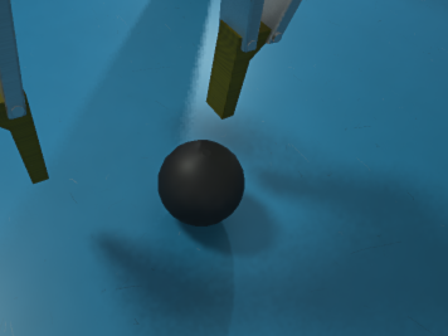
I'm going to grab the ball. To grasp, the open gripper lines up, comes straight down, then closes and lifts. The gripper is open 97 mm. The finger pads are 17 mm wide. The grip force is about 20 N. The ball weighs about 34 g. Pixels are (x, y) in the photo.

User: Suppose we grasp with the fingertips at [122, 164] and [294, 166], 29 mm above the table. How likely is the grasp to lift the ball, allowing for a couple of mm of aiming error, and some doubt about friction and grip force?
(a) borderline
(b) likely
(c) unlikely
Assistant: b
